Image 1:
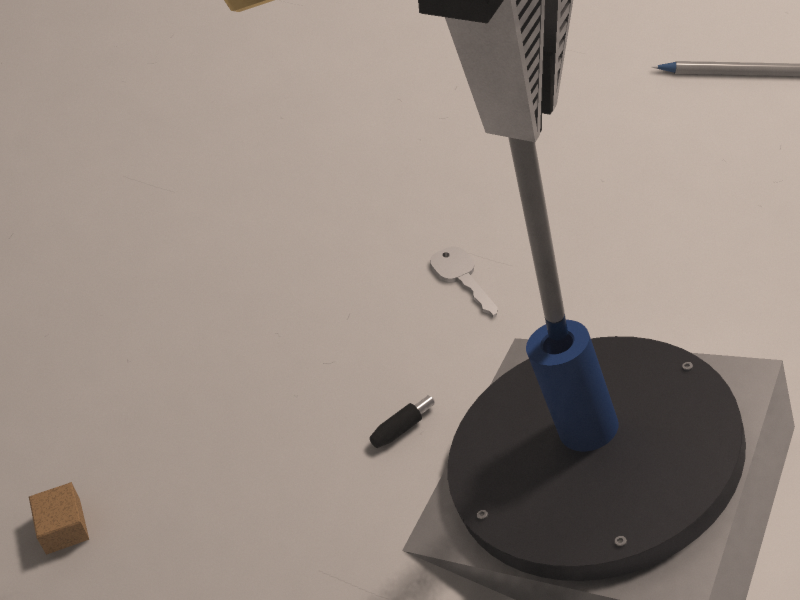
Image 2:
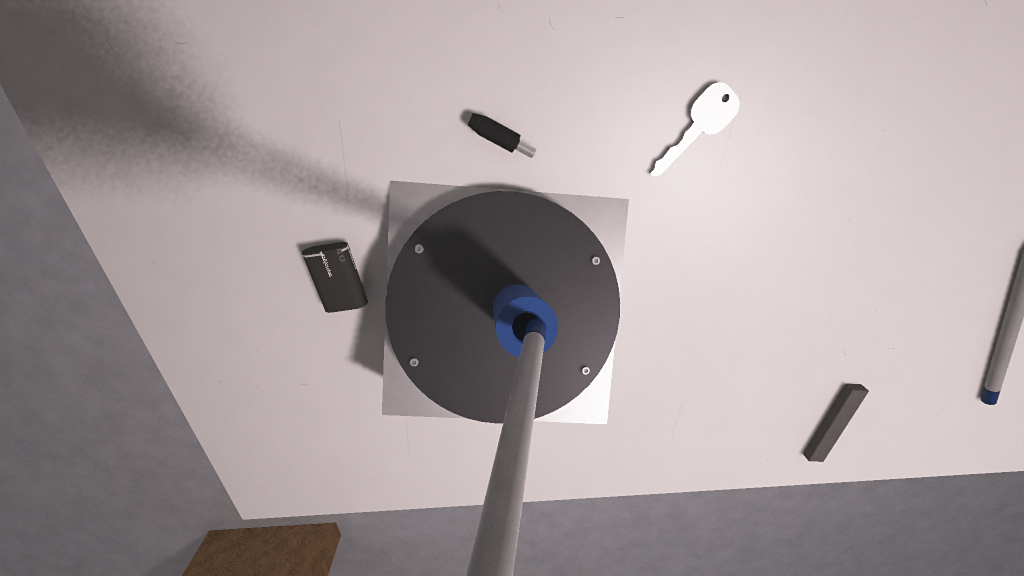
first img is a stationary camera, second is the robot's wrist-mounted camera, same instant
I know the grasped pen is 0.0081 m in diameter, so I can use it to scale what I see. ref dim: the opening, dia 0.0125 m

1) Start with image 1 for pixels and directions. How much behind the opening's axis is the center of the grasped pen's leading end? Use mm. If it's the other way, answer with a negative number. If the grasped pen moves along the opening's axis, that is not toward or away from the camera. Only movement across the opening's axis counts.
3.7
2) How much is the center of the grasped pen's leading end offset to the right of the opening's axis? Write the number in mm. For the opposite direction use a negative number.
1.5
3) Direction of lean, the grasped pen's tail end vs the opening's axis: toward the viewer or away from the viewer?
toward
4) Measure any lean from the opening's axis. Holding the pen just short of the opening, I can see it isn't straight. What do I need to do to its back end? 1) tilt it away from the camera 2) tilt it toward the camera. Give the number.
1
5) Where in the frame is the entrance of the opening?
(557, 342)
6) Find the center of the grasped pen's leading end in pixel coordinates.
(558, 333)
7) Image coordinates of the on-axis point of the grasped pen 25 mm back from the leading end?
(551, 298)
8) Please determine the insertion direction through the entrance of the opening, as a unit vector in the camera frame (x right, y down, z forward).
[0.35, 0.73, 0.59]
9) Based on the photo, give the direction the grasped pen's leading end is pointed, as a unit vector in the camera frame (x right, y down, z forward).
[0.22, 0.57, 0.79]
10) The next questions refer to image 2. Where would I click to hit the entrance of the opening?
(527, 327)
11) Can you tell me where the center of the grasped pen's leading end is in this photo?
(536, 326)
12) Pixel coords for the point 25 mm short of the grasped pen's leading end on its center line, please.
(531, 354)
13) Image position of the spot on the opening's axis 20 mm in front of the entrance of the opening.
(532, 338)
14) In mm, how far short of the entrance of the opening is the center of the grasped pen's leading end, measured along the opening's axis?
1.0 mm
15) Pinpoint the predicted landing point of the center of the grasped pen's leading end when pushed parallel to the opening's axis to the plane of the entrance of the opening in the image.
(536, 326)
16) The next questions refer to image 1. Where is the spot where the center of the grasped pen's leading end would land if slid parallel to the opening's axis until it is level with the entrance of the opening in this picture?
(558, 335)
